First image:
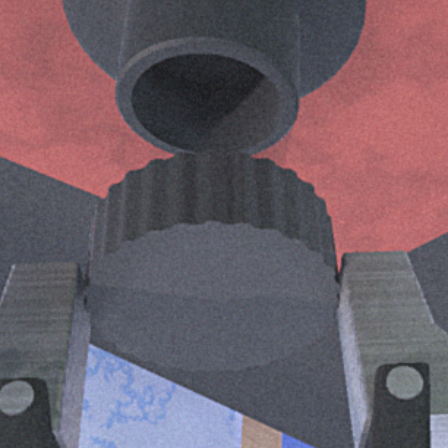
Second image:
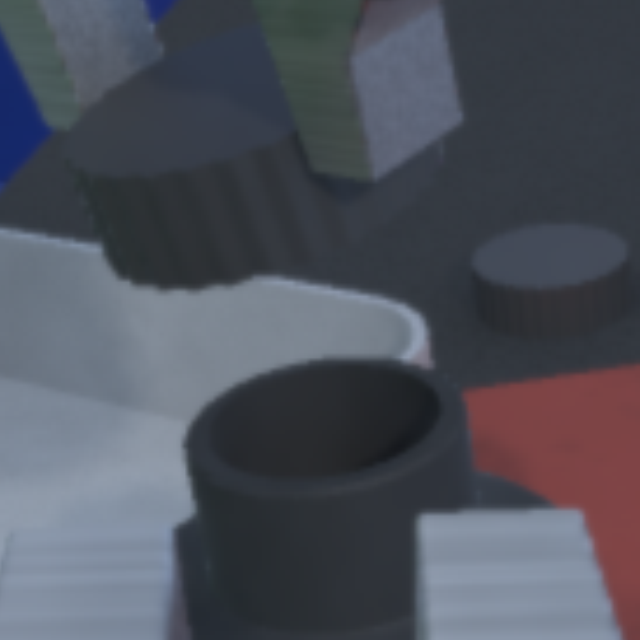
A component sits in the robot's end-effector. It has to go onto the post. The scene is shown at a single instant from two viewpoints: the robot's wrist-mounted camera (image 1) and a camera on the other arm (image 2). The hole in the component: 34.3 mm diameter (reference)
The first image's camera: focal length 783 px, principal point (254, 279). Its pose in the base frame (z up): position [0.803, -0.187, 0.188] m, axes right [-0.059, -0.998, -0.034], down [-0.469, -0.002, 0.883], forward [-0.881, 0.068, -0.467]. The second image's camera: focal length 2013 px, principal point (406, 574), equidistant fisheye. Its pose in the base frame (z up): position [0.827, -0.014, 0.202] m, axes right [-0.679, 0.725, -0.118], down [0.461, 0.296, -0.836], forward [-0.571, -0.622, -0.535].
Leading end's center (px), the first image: (212, 237)
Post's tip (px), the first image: (207, 107)
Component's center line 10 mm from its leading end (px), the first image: (213, 287)
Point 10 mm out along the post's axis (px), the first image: (203, 153)
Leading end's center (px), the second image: (272, 197)
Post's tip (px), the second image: (323, 419)
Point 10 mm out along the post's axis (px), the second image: (311, 341)
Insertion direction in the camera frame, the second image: [0.12, 0.84, 0.54]
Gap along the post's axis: 27.1 mm
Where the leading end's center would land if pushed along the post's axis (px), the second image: (307, 414)
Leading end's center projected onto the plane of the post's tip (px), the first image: (221, 107)

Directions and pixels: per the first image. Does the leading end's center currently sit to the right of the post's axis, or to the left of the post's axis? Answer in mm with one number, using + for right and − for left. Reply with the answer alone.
2.6

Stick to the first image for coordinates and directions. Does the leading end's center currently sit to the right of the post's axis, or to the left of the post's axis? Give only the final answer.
Right

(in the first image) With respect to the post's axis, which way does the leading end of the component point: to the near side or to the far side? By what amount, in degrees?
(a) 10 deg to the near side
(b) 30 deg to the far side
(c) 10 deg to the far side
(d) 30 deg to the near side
c

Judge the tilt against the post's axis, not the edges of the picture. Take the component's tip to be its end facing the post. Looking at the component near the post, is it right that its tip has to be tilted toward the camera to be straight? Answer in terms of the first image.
Yes

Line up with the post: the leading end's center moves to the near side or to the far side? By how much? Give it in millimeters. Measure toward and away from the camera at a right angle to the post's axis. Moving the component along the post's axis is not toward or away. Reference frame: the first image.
0.5 mm to the far side

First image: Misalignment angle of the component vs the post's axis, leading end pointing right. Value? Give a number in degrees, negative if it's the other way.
-4

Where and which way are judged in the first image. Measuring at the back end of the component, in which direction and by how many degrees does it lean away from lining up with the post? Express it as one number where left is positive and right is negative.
-4°
